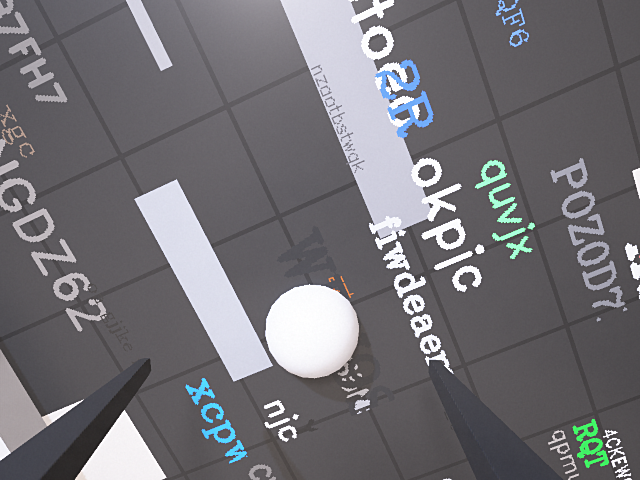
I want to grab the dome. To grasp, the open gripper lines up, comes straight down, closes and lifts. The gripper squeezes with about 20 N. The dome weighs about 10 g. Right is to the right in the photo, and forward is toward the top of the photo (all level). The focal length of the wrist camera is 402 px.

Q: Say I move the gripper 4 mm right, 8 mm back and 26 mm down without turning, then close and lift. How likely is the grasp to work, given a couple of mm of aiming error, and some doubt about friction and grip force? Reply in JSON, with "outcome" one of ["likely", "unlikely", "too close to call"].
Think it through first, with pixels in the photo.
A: Open fingertips: (187, 349) and (420, 350)
Their height above the table: 13 mm
Way in: clear.
The fingers overlap it by 7 mm from their tips.
They meet a corner or a slope.
That's too steep for friction to hold.
Answer: {"outcome": "unlikely"}
